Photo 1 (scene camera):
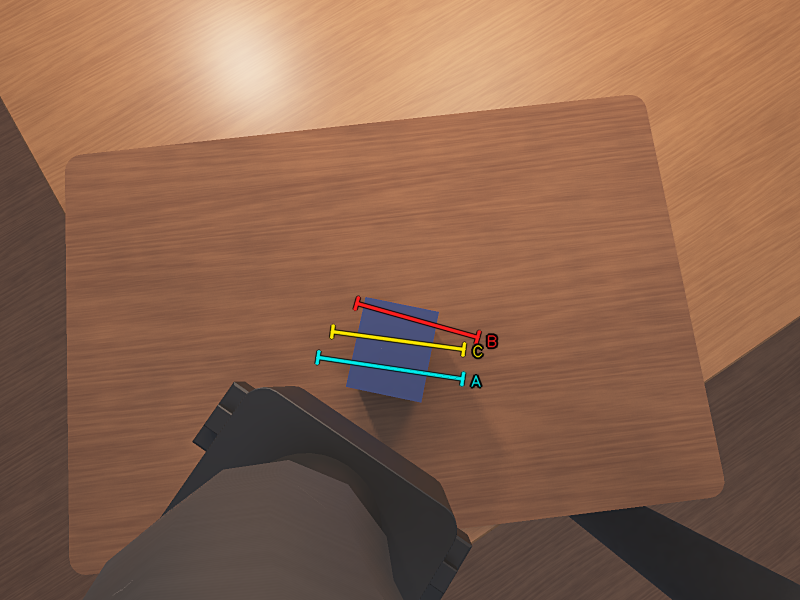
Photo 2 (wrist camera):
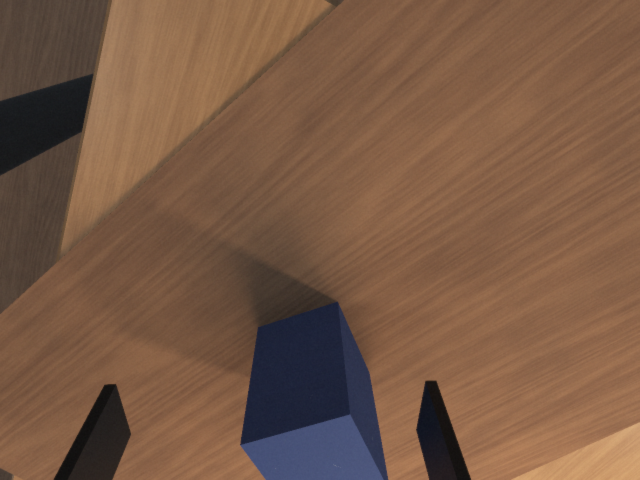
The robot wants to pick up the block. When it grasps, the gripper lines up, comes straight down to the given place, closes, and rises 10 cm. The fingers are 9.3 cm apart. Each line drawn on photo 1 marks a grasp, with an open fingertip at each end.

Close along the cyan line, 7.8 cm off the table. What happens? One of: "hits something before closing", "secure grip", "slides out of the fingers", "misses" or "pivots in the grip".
misses

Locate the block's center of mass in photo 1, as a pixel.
[393, 352]
